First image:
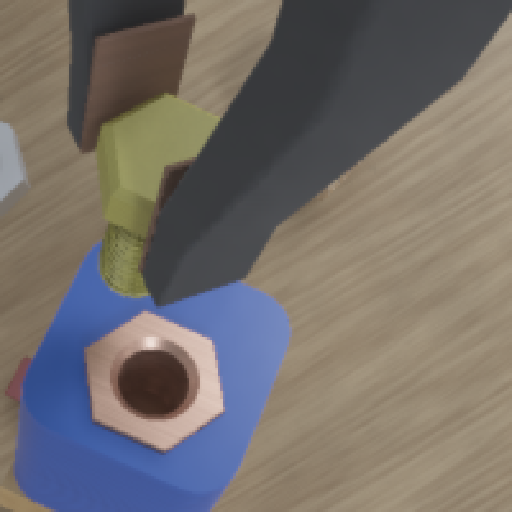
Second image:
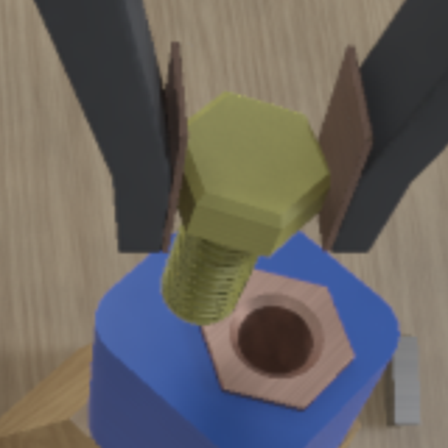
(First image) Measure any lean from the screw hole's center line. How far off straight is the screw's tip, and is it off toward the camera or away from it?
4°, away from the camera

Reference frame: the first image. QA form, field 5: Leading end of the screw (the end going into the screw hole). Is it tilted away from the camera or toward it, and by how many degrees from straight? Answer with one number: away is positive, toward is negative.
4°

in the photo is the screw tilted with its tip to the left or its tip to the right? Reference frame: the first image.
left

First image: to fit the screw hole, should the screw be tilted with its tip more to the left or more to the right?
right

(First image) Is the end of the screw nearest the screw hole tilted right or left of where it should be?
left

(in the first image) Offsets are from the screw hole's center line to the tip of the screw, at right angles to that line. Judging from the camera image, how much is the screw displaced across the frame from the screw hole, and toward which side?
12 mm toward the left

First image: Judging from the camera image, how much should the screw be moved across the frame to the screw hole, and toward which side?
12 mm toward the right

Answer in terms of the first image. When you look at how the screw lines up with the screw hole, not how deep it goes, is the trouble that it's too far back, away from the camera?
Yes

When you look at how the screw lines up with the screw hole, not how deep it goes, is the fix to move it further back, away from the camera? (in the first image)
No

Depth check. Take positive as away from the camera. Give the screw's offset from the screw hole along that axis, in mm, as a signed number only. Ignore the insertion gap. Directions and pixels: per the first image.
+15
